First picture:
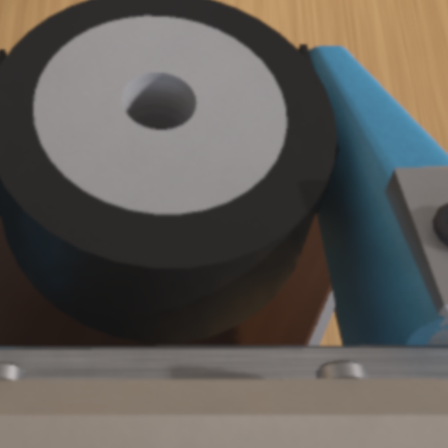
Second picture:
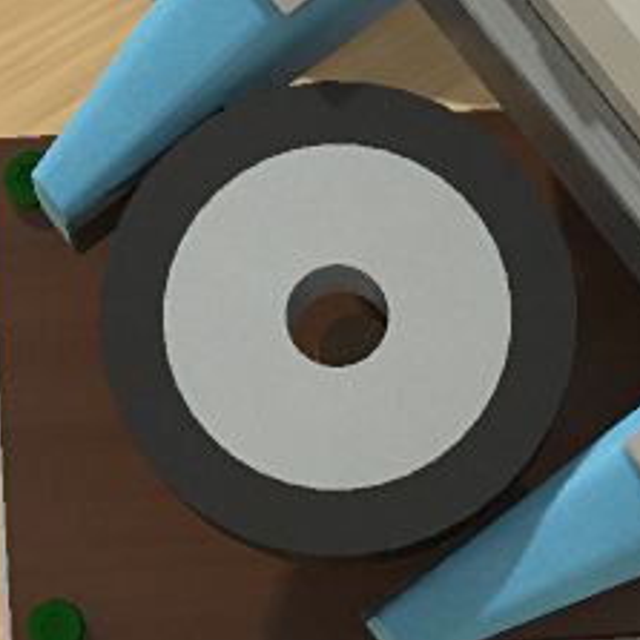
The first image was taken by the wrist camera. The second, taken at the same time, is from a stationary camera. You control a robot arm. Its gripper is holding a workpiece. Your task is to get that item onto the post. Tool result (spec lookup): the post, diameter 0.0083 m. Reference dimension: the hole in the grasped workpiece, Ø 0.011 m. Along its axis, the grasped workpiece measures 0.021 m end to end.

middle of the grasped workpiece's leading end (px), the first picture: (152, 183)
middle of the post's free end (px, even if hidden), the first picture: (142, 191)
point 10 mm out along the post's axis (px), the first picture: (142, 156)
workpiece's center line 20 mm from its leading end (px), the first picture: (158, 104)
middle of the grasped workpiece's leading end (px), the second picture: (342, 340)
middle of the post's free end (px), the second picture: (355, 350)
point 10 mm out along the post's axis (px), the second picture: (357, 341)
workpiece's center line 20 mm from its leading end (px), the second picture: (337, 317)
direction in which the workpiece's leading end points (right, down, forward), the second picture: [0.02, 0.14, 0.99]
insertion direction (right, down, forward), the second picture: [-0.03, 0.12, 0.99]
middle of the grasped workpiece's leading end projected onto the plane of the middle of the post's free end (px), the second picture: (342, 341)
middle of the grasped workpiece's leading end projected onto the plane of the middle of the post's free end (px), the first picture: (152, 188)
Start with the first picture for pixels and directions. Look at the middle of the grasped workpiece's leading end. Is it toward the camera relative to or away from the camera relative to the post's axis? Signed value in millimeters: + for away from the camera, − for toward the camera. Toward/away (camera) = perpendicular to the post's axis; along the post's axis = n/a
0.5
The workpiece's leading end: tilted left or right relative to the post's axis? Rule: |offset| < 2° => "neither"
left
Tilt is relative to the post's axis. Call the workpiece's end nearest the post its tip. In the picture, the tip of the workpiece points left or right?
left
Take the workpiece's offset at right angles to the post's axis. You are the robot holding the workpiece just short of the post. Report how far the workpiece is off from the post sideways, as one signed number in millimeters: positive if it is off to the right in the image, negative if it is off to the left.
+1.7 mm
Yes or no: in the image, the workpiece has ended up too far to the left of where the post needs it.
No
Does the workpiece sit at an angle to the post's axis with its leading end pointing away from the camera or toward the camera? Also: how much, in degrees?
toward, 2°
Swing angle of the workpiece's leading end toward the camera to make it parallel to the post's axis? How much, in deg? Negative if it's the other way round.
-2
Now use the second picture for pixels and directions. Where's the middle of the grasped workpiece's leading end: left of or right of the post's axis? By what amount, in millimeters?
left, 1.4 mm
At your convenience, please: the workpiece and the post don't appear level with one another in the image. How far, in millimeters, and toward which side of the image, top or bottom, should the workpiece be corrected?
Toward the bottom, 1.0 mm
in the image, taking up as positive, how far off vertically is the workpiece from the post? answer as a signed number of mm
+1.0 mm
